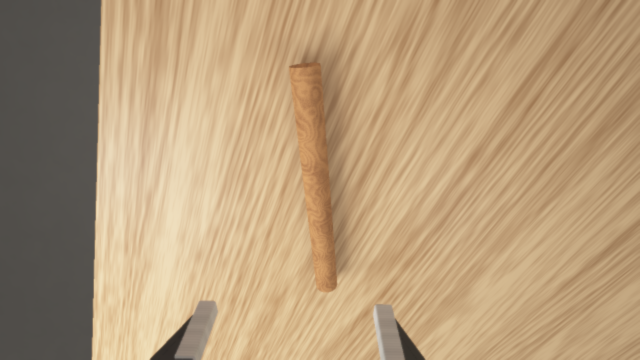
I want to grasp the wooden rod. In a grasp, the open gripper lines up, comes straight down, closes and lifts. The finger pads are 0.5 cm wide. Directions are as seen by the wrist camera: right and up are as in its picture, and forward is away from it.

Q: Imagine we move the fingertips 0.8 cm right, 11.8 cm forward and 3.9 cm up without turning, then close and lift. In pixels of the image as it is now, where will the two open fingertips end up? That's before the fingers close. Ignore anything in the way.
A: [274, 201] and [358, 203]

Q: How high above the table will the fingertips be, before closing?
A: 1.1 cm

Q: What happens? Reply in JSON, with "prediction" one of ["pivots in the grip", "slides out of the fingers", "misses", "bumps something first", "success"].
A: {"prediction": "success"}
